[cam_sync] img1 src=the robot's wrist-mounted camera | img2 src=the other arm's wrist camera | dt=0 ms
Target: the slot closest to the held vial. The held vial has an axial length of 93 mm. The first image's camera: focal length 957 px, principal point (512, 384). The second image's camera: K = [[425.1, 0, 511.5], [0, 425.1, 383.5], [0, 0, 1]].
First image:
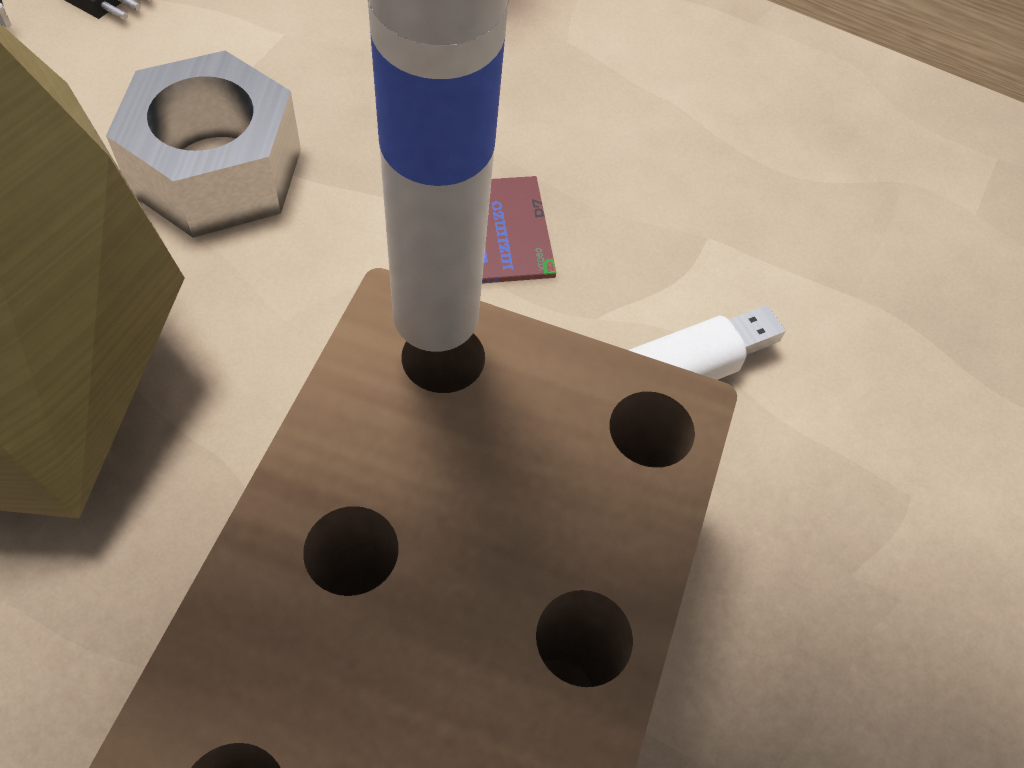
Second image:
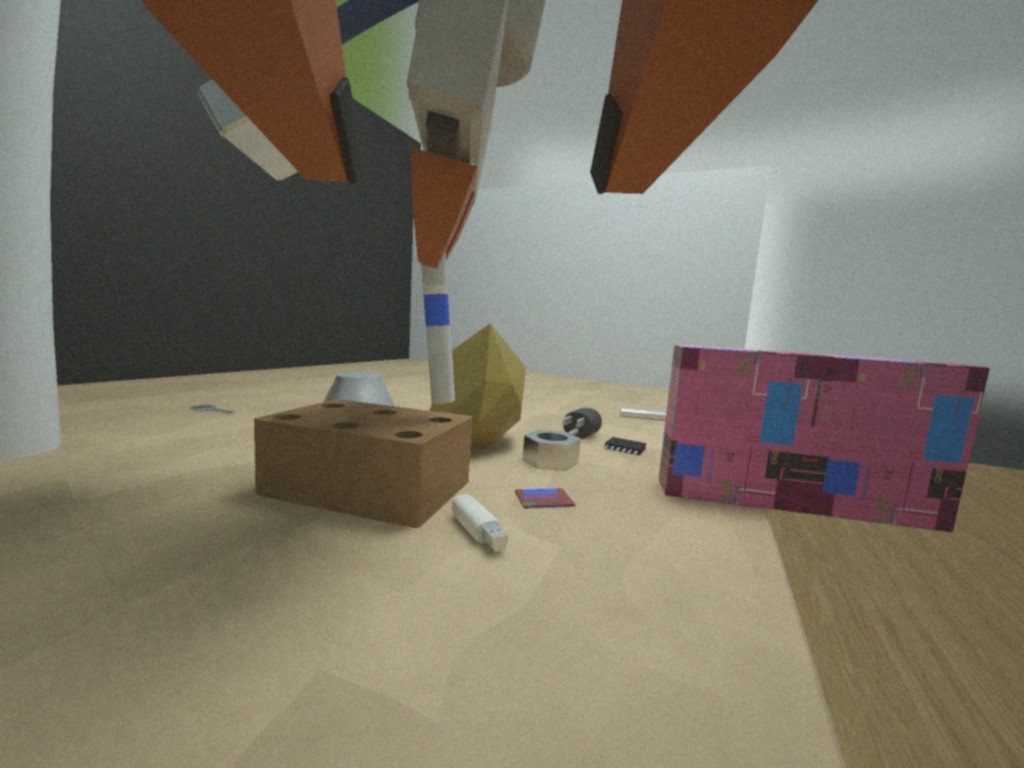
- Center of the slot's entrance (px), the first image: (443, 356)
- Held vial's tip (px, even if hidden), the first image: (435, 315)
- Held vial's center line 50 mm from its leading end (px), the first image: (437, 118)
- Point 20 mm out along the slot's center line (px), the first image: (443, 290)
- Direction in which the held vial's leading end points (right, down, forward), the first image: [-0.08, 0.41, 0.91]
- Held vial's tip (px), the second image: (443, 401)
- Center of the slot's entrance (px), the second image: (440, 419)
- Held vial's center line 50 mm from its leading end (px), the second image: (437, 319)
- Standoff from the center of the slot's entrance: 11.2 mm
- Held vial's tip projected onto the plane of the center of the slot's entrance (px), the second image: (442, 419)
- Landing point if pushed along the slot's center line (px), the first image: (436, 351)

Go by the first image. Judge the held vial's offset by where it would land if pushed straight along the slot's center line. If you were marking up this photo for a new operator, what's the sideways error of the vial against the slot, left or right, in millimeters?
Left, 1.3 mm

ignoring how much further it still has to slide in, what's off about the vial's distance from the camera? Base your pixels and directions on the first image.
it's too far

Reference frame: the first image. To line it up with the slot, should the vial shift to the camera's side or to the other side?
the camera's side

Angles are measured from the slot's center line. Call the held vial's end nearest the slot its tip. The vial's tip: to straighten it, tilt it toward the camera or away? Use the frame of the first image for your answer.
Toward, by 6°.
